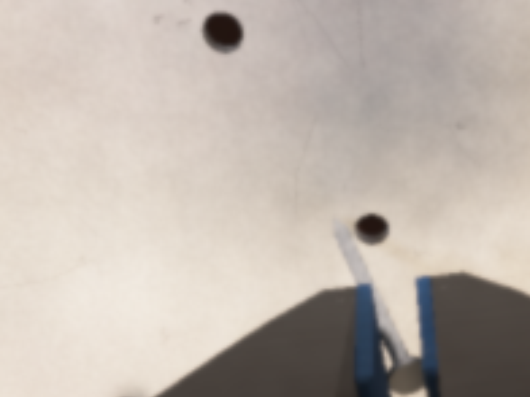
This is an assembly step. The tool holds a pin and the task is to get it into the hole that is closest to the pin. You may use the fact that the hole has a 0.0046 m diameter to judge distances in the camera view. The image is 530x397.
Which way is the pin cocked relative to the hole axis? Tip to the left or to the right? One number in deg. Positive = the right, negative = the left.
-16
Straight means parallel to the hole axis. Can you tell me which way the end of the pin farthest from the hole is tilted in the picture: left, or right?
Right
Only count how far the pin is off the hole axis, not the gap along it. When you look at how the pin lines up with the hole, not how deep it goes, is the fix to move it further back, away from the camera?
Yes
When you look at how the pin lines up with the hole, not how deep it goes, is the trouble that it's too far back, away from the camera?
No
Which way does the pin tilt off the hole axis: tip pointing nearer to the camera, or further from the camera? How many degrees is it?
4 degrees nearer
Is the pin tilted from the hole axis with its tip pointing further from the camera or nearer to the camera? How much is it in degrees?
4 degrees nearer
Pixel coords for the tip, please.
[335, 219]
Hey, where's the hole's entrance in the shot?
[371, 229]
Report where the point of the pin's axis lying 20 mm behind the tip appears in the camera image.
[379, 313]
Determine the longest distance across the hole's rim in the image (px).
36
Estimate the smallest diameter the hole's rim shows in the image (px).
31
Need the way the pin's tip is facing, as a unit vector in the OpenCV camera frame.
[-0.32, -0.64, 0.69]
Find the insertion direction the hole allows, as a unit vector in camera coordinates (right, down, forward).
[-0.06, -0.61, 0.79]
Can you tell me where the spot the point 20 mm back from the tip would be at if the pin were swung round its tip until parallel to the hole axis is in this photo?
[330, 306]
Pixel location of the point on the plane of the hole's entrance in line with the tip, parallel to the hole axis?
[335, 212]
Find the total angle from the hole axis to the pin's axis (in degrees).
16
